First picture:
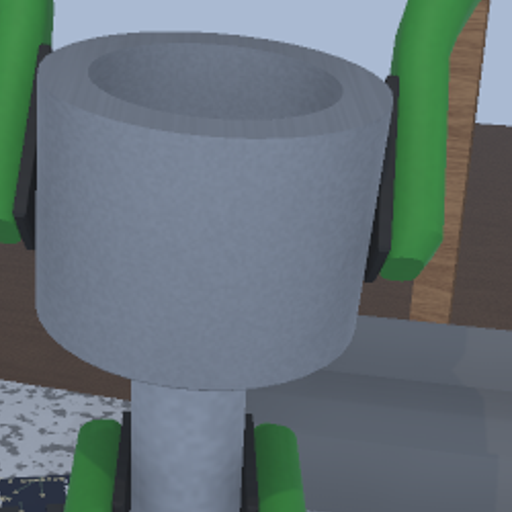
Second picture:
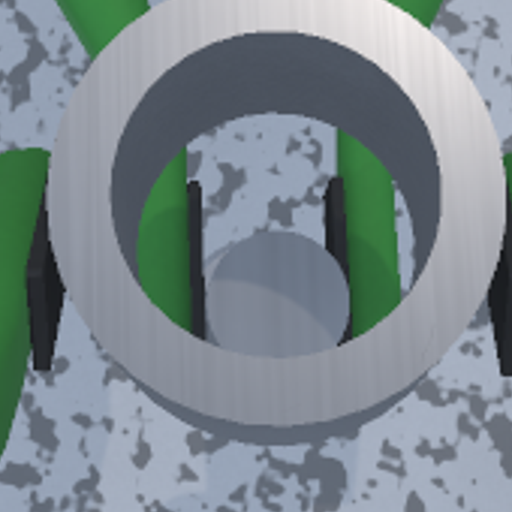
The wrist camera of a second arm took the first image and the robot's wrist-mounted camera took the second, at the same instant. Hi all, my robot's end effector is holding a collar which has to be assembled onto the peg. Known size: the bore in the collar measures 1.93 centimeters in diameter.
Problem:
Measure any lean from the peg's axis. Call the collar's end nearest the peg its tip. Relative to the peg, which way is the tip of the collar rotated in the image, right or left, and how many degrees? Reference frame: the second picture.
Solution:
Right, 3 degrees
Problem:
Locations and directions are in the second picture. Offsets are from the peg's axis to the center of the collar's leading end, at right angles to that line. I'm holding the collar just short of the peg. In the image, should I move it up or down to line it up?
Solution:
down
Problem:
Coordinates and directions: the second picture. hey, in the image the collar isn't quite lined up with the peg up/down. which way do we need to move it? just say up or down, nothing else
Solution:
down
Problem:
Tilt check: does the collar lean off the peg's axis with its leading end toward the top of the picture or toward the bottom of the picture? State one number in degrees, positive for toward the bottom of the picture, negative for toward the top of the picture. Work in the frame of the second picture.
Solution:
6
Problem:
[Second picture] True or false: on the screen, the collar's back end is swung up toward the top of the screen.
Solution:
True
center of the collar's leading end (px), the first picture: (195, 307)
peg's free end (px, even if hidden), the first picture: (189, 348)
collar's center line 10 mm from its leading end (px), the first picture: (205, 196)
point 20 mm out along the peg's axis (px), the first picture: (195, 125)
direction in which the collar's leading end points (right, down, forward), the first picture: [-0.07, 0.87, 0.49]
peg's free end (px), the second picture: (278, 302)
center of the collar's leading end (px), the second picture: (275, 247)
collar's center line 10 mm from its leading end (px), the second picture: (275, 220)
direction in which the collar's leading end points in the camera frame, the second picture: [0.03, 0.32, 0.95]
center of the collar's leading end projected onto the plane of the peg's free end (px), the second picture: (271, 253)
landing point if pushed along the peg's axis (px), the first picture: (193, 365)
